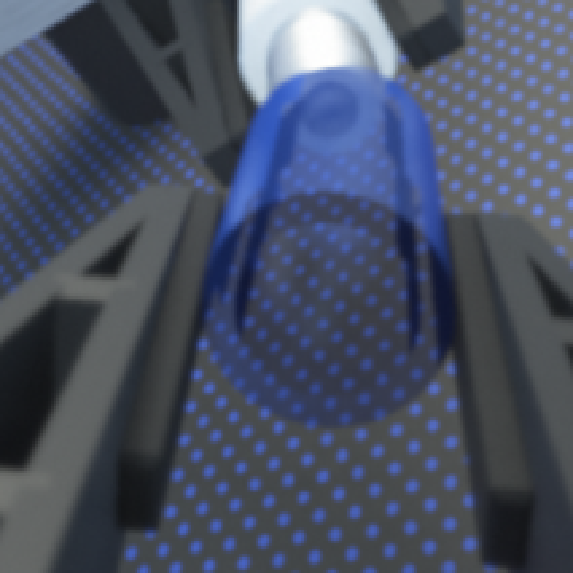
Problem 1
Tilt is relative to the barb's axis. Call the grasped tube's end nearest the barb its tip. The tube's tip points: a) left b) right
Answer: b
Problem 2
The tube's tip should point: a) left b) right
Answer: a
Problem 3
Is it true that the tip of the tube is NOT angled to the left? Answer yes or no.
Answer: yes
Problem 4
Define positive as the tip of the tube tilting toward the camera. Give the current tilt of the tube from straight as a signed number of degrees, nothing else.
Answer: -4
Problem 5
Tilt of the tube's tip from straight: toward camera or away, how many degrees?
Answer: Away, 4°
